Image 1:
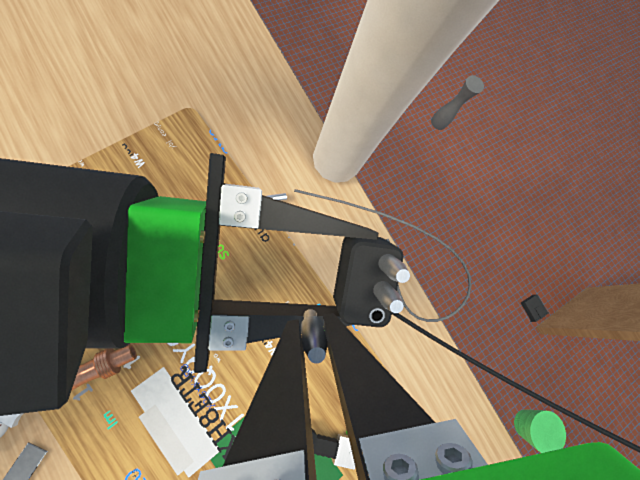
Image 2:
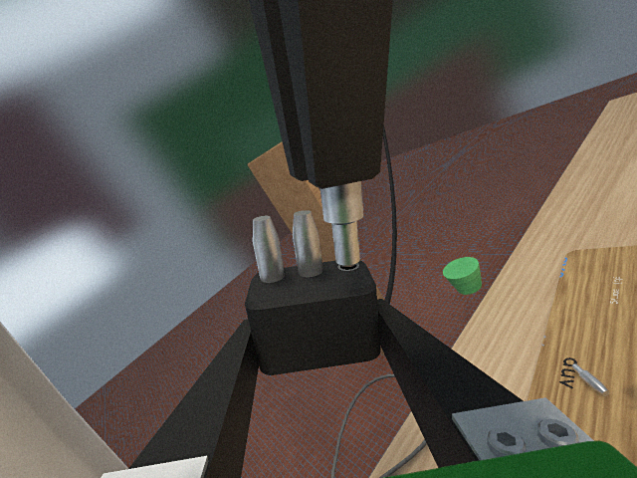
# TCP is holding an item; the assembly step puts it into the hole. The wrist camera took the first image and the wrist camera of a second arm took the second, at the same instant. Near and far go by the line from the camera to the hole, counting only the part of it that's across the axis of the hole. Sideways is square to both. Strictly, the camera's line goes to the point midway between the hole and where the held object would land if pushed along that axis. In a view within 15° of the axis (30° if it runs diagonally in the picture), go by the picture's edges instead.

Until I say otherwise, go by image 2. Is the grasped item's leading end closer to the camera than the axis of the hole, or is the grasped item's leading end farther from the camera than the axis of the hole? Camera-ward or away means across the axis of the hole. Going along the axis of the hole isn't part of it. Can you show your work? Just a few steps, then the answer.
Image 2: tip at (348, 263), hole at (348, 266)
Image 1: tip at (310, 314), hole at (377, 315)
Let g be the gap along the axis, d the offset away from image 2's camera, and s the offset to the right in image 2
s ≈ 0.0 mm
In image 2 it looks 0.6 mm out along the axis: 0.9 g + 0.43 d = 0.6
In image 1 it looks -22.9 mm across the axis (right is positive): 0.67 d - 0.75 s = -22.9
Solving: g = 17.0 mm, d = -34.2 mm
Answer: closer
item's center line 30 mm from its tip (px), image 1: (316, 352)
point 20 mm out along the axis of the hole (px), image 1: (389, 335)
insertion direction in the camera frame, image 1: [-0.10, -0.18, 0.98]
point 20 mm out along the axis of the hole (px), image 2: (343, 210)
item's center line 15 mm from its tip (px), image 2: (341, 199)
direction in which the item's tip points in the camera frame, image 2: [0.12, 0.93, 0.34]
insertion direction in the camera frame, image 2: [0.12, 0.93, 0.34]
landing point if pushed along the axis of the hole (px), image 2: (354, 326)
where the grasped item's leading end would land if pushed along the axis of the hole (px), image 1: (307, 299)
